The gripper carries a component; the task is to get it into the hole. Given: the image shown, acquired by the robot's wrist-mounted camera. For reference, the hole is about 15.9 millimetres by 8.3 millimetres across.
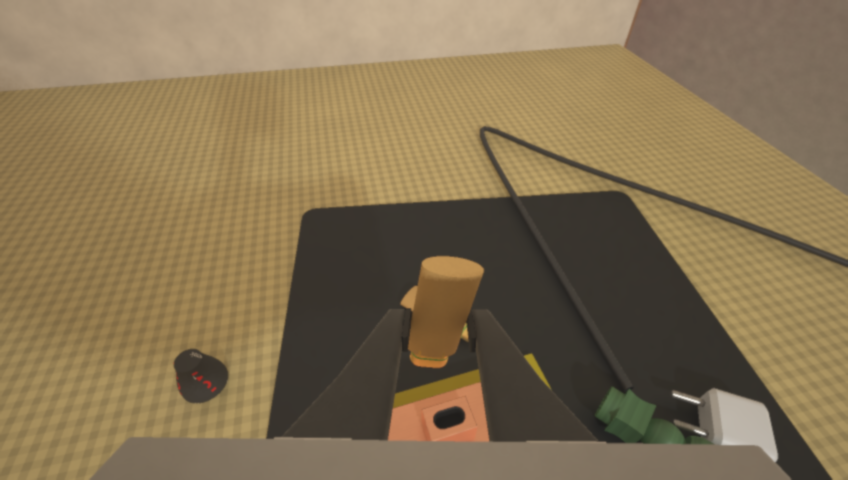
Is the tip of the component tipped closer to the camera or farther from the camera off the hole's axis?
closer

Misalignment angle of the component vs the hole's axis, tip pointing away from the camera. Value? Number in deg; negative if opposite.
-2.3

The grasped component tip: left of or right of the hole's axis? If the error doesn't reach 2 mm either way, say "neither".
left

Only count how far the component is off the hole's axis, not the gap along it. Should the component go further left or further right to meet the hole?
right

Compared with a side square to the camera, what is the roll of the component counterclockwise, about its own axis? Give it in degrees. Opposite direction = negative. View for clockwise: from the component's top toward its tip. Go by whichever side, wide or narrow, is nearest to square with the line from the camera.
12.4

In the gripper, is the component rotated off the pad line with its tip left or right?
left

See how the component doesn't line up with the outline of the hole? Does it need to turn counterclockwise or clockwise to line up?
counterclockwise

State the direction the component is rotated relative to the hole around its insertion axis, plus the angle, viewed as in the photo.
clockwise, 18.6°
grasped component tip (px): (428, 358)
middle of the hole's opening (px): (449, 417)
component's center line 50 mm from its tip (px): (449, 281)
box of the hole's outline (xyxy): [434, 407, 463, 427]
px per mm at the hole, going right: 1.9
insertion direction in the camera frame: [-0.02, 0.70, 0.71]
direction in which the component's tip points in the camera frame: [-0.14, 0.72, 0.68]
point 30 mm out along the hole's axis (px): (452, 392)
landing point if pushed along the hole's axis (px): (426, 416)
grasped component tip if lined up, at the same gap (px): (456, 360)
